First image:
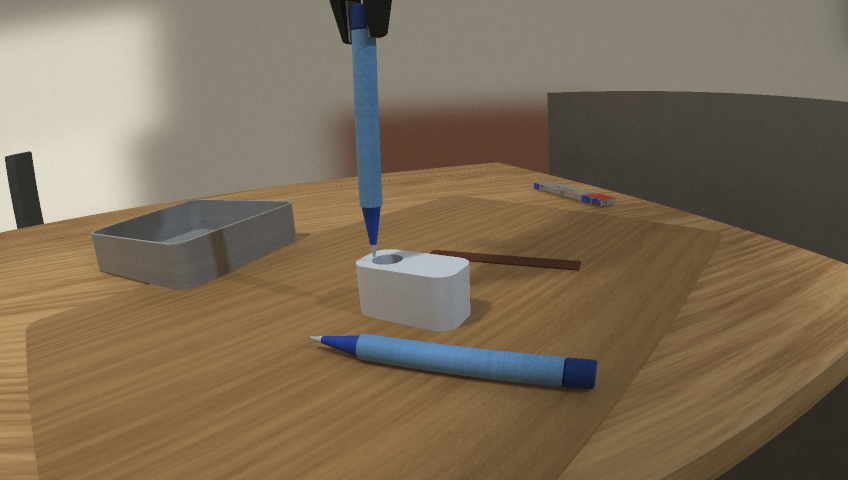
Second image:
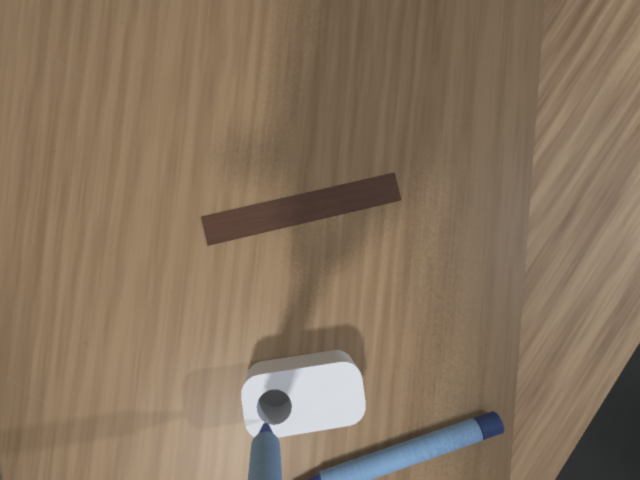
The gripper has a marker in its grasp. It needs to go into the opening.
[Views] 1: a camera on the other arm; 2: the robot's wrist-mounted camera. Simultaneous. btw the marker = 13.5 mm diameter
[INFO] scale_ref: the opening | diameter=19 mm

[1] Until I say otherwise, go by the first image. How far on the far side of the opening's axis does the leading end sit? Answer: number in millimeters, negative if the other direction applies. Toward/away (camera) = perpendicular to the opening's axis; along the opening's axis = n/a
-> -2
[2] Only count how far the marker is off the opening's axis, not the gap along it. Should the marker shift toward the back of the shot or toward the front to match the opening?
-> Toward the back
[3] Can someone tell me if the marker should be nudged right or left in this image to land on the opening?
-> It should be nudged right.
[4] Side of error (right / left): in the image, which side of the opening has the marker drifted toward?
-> Left
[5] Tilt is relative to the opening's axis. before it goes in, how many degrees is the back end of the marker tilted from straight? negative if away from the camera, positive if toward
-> +2°
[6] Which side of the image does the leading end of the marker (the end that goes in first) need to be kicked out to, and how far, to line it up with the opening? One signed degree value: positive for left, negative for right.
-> -2°
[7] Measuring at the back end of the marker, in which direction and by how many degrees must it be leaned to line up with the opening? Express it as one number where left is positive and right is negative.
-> +2°
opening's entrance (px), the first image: (387, 259)
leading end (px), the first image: (374, 256)
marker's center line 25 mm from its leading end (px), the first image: (371, 216)
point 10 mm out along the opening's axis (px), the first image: (385, 243)
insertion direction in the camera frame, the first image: [0.06, 0.96, 0.28]
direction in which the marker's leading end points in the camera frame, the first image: [0.03, 0.95, 0.31]
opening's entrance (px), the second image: (274, 407)
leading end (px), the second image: (265, 421)
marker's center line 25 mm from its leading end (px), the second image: (265, 440)
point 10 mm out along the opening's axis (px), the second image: (273, 413)
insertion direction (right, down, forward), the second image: [-0.07, 0.03, 1.00]
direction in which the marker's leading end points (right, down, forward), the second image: [-0.11, 0.04, 0.99]
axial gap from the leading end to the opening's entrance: 3 mm
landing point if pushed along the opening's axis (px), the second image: (266, 419)
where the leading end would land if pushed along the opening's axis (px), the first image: (374, 261)
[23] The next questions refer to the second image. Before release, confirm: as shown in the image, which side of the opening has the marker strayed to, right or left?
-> Left
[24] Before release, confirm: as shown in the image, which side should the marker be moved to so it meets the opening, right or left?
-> Right
